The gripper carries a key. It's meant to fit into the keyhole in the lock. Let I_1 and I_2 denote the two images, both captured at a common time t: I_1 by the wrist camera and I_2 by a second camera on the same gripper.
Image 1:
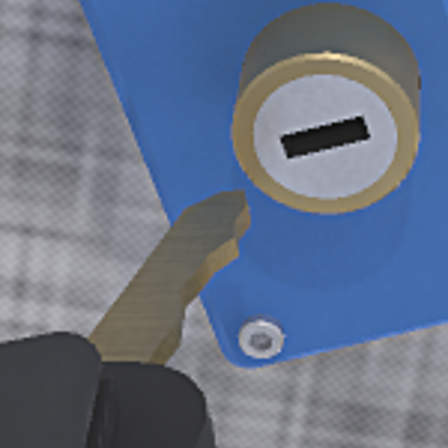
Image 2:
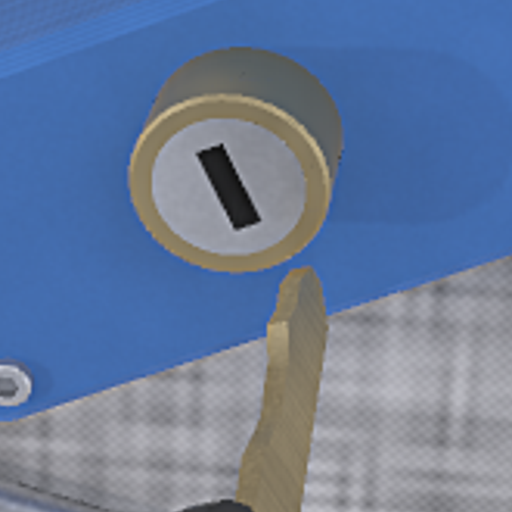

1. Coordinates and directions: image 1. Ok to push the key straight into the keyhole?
Not yet. Swing the key's back end 16° right, pivoting on its tip. Roll it 3° counterclockwise, as seen from its back end. Move the key 0.76 cm right and 0.71 cm closer to the camera. Then guide it straight in.
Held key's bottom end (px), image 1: (235, 199)
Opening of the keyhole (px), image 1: (325, 137)
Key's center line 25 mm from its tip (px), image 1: (124, 355)
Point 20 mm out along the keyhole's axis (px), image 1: (311, 265)
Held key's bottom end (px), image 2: (306, 276)
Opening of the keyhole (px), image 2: (229, 187)
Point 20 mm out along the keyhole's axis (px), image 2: (187, 311)
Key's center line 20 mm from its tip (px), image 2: (275, 461)
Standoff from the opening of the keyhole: 0.16 cm
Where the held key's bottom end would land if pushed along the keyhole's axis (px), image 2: (308, 266)
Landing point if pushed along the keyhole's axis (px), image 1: (237, 189)
